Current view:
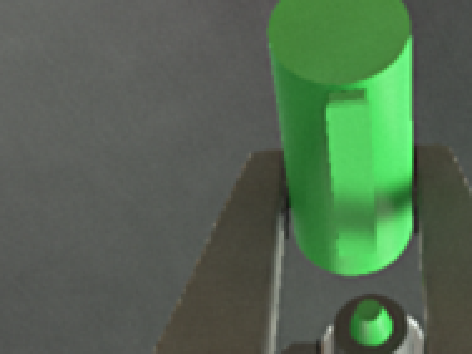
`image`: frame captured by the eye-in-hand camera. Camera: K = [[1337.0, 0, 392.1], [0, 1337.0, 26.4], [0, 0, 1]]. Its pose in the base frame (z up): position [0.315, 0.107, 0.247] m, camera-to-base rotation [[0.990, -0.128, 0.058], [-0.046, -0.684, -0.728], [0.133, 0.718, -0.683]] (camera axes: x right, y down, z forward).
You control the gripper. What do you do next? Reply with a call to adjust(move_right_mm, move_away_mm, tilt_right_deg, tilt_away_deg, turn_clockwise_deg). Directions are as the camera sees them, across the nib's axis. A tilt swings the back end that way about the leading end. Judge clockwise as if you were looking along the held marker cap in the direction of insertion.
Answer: adjust(1.0, -3.0, -1, 3, 0)
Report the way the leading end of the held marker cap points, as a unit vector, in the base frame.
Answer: [-0.02, -1.00, -0.07]
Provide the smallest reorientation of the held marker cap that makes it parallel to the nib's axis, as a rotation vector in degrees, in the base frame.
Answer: [-3, 0, 1]
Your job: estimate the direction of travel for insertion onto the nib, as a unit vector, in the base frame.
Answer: [0.00, -1.00, -0.01]
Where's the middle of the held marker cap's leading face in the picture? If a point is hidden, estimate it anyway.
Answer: (352,223)
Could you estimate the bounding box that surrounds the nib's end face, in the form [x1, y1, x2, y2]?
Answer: [356, 299, 381, 322]
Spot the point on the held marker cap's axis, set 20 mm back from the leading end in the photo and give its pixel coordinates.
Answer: (347,149)
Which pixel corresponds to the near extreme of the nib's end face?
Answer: (370,322)
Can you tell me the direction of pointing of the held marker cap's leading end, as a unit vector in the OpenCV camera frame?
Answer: [0.01, 0.64, 0.77]
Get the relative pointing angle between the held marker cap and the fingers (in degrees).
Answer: 65
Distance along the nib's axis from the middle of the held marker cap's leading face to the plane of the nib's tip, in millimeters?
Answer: 21 mm
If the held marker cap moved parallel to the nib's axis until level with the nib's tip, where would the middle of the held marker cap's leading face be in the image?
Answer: (361,295)
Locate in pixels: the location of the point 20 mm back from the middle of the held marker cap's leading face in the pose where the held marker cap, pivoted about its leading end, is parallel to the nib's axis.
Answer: (343,143)
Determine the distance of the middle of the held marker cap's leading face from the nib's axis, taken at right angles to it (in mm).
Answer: 3
